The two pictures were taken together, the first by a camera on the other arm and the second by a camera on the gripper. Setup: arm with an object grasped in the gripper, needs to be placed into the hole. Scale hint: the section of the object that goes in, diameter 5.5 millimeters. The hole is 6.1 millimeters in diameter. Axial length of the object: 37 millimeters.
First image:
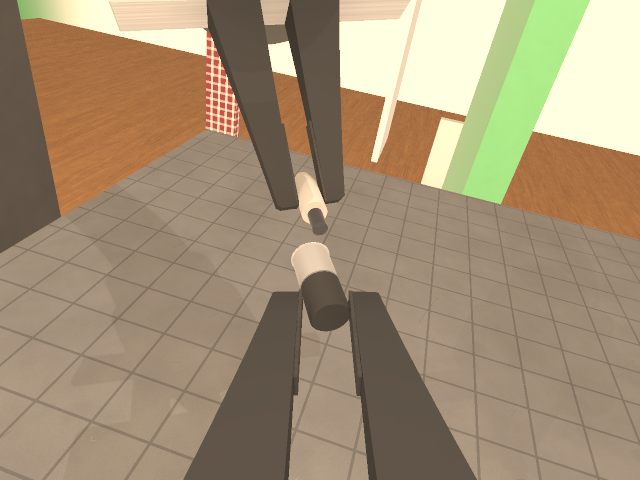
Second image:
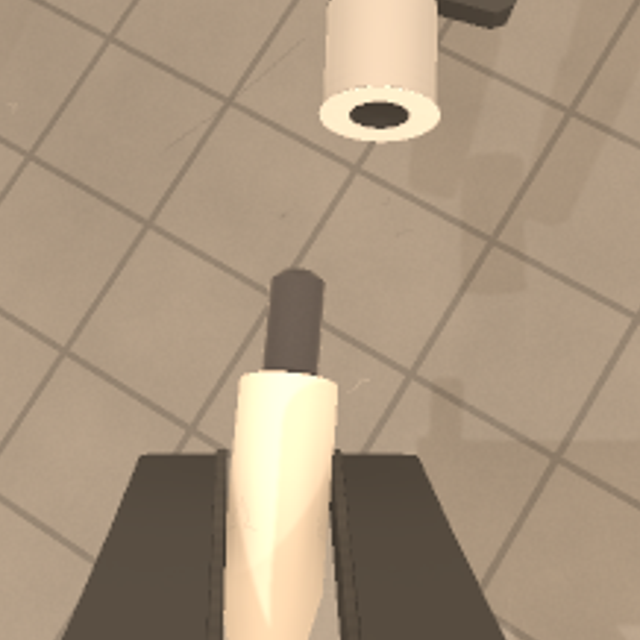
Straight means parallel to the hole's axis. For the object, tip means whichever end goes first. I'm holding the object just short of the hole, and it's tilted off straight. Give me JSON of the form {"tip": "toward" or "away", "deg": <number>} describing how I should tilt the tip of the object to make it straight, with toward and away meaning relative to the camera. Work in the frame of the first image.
{"tip": "away", "deg": 2}
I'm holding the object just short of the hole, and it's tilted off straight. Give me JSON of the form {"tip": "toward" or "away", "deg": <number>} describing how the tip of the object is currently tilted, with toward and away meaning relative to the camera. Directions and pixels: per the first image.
{"tip": "toward", "deg": 2}
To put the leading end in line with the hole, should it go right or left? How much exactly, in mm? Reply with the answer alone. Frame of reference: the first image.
6 mm left
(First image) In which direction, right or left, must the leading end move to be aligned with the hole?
left
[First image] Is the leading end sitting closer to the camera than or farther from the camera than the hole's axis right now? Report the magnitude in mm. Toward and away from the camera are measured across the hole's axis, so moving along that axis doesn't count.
5 mm farther
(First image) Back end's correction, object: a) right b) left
b
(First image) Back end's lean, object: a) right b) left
a
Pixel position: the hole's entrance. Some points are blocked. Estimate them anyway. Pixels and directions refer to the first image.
(310, 257)
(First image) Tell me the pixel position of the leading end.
(320, 230)
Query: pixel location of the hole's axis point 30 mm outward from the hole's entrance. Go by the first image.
(292, 204)
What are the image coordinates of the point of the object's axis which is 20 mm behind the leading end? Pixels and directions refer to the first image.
(310, 200)
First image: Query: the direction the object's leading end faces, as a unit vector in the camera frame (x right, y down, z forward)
[0.20, 0.59, -0.78]
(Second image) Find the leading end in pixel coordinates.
(298, 274)
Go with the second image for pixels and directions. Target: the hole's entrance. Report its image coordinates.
(379, 115)
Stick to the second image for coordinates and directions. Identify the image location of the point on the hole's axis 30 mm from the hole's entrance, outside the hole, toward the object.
(371, 407)
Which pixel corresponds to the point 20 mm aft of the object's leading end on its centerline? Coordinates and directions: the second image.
(280, 477)
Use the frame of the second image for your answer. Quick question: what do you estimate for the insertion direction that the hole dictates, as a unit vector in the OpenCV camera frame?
[0.06, -0.95, 0.32]
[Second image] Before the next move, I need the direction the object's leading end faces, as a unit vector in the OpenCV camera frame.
[0.10, -0.95, 0.29]
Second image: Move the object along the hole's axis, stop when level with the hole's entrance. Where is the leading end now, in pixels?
(305, 124)
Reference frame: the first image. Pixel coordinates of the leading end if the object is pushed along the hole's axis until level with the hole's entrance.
(333, 261)
